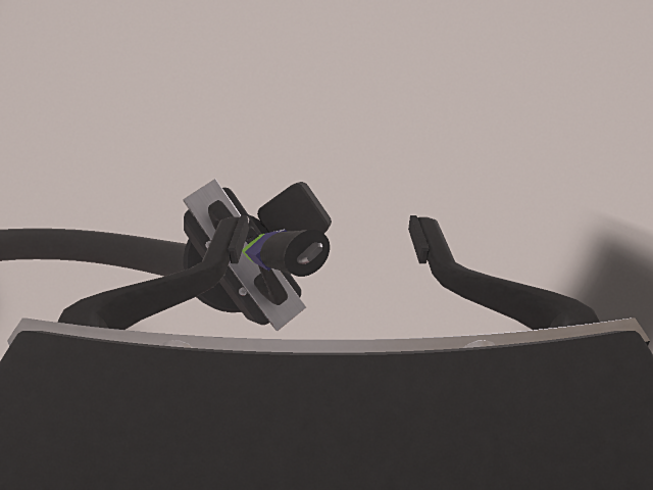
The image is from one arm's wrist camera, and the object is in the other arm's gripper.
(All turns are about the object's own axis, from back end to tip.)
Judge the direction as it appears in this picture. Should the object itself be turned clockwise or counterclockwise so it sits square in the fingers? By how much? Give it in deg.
clockwise, 6°
